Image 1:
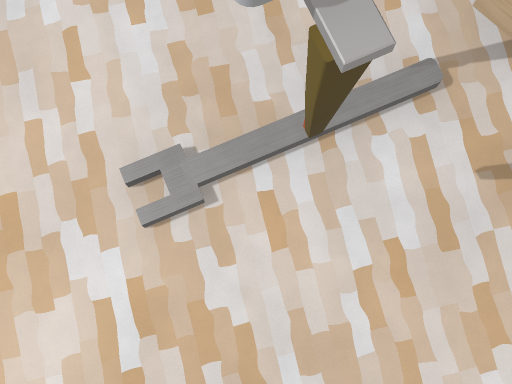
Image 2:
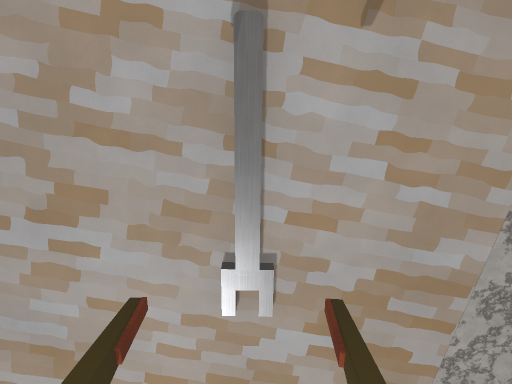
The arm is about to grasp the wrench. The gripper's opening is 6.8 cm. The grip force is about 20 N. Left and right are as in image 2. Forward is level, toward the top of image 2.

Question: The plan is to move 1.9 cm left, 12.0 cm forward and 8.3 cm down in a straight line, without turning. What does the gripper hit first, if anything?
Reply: Nothing
